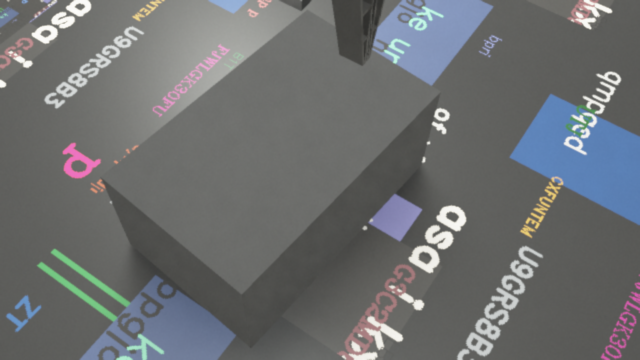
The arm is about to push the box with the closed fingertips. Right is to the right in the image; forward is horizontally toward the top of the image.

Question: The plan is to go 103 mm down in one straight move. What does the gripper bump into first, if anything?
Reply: Nothing
